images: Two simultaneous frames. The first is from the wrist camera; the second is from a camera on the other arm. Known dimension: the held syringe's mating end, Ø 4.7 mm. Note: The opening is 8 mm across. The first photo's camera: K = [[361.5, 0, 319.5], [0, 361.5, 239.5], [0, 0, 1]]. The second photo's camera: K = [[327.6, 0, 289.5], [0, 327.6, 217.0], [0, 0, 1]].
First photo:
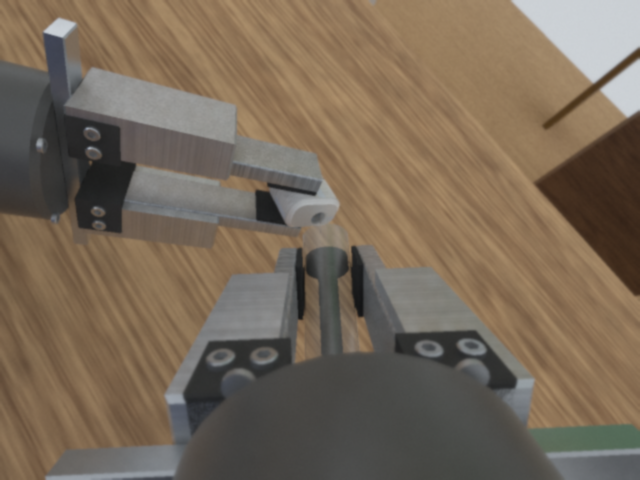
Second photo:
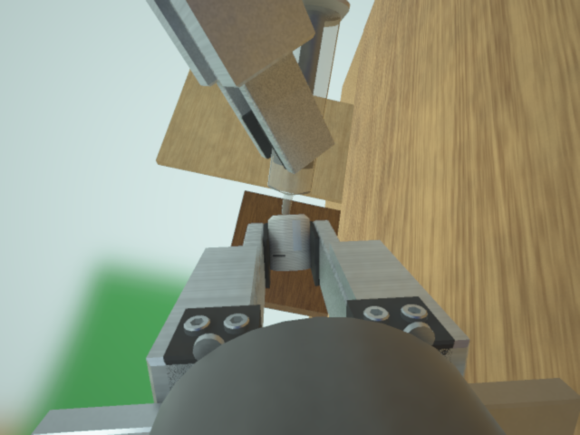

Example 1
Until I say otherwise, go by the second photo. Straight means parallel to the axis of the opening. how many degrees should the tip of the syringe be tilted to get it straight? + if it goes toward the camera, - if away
+19°
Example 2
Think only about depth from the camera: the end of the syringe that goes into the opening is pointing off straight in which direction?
Away from the camera
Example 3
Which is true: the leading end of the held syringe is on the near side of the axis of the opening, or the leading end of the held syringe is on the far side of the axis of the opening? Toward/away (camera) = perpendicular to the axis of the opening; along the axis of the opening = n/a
Far side
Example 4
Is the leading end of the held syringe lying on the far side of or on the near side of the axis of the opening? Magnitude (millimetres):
1.5 mm to the far side
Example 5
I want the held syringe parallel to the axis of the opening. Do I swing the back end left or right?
Left
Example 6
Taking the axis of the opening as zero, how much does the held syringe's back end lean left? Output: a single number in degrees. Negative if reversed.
-11
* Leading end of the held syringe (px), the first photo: (324, 214)
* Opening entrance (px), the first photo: (318, 218)
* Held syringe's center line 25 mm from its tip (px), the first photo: (326, 258)
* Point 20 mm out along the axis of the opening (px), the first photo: (336, 248)
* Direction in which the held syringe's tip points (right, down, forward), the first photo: [-0.04, -0.82, 0.57]
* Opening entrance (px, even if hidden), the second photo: (292, 215)
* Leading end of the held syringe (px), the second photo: (285, 214)
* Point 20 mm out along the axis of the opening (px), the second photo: (290, 174)
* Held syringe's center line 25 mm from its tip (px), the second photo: (293, 163)
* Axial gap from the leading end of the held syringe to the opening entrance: 0.9 mm
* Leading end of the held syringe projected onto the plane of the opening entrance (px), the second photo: (285, 215)
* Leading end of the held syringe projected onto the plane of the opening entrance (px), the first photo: (323, 213)
